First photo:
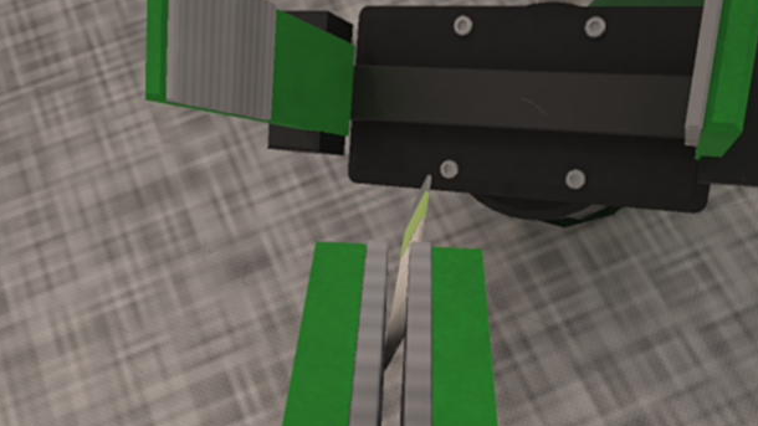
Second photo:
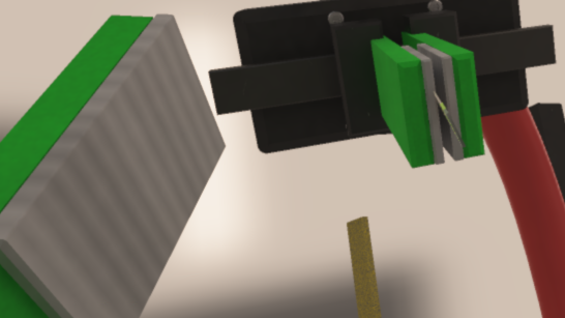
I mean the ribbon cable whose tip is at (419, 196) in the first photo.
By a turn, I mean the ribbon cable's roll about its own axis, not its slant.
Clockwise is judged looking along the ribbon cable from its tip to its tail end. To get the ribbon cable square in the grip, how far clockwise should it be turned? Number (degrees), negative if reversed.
19
